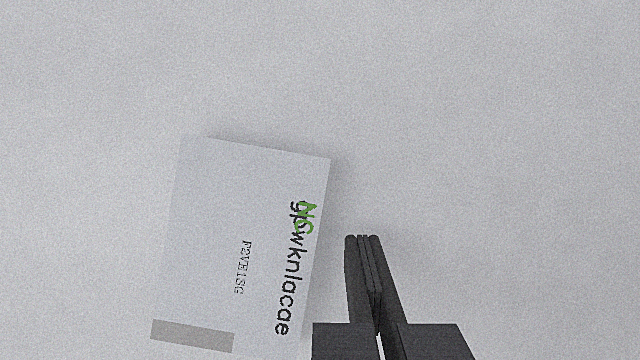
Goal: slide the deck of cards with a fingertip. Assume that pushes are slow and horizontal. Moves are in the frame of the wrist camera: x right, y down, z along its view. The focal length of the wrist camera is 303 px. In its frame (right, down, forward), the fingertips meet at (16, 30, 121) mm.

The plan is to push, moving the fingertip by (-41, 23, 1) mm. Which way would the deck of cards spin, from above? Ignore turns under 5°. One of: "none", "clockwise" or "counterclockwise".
clockwise

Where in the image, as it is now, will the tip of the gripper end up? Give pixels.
(260, 309)

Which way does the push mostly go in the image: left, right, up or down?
left
